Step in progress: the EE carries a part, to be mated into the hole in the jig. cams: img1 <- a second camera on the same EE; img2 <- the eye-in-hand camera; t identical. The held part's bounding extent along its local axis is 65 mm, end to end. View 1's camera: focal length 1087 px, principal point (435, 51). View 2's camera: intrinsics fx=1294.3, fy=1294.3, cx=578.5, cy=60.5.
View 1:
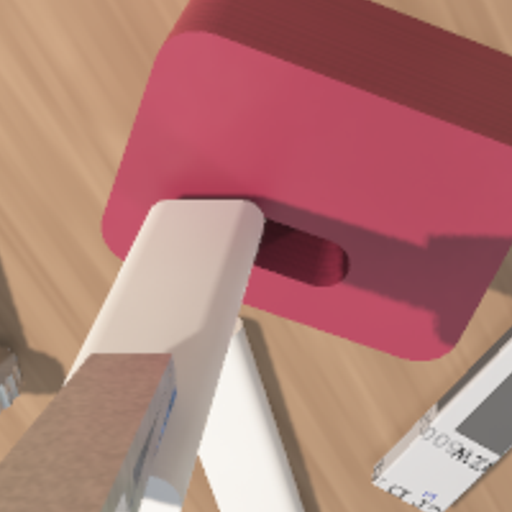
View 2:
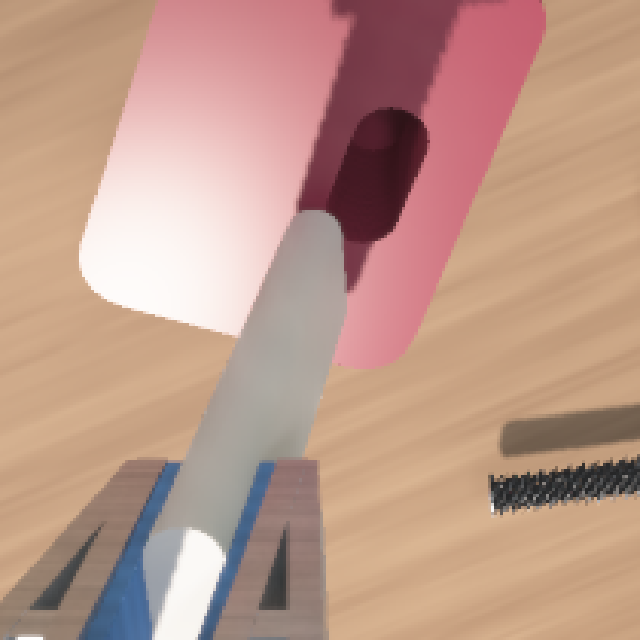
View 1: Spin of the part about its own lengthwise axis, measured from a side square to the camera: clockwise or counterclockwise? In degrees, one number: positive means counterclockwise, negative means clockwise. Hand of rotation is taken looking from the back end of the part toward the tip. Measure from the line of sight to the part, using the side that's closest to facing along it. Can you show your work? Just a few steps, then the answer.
Across its tip, its midline runs from (149, 220) to (263, 220)
Square to the camera, that would run from (151, 200) to (260, 239)
So it's rolled about 23° counterclockwise
=> 23

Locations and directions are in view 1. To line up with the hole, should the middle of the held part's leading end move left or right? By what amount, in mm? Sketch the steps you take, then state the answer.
Tip at (206, 220), hole at (288, 252)
Gap along the axis ≈ 3.7 mm
Pushed straight in, it lands at (211, 207)
Its miss has a component of 87.1 px left
Scale that way ≈ 5.77 px/mm
Offset = 87.1 / 5.77 = 15.1 mm
=> 15.1 mm right

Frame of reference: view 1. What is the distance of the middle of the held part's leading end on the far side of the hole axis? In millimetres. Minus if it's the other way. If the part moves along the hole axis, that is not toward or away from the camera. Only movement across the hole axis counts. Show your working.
View 1: tip at (206, 220), hole at (288, 252)
View 2: tip at (317, 271), hole at (376, 176)
Let g be the gap along the axis, d the offset away from view 1's camera, and s the offset to the right in view 1
s ≈ -15.1 mm
In view 1 it looks -1.9 mm out along the axis: 0.62 g + 0.79 d + 0.05 s = -1.9
In view 2 it looks -7.1 mm across the axis (right is positive): 0.98 d + 0.19 s = -7.1
Solving: g = 3.7 mm, d = -4.3 mm
=> -4.3

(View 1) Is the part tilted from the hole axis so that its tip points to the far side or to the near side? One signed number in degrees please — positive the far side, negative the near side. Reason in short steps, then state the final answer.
Tip at (206, 220)
30 mm back along its center line: (165, 324)
If it were straight, that would be at (159, 341)
The difference has a component of 16.7 px to the near side
At about 5.26 px/mm, that's 16.7 / 5.26 = 3.2 mm
Its back end leans asin(3.2 / 30) = 6° that way, so its tip points to the far side
=> 6

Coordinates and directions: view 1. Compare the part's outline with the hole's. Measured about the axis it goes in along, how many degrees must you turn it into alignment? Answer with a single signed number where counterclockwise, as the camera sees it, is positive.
-23 degrees

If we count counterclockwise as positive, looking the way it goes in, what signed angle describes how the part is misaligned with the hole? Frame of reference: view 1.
23°
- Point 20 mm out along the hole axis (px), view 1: (268, 328)
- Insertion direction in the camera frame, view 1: [0.04, -0.44, 0.89]
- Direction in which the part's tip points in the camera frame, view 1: [0.00, -0.35, 0.93]
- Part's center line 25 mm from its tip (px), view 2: (279, 372)
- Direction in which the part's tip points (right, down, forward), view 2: [0.00, -0.35, 0.93]
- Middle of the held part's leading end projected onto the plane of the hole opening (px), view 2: (319, 257)

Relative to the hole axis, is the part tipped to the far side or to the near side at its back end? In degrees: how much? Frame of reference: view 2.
1 degree to the near side
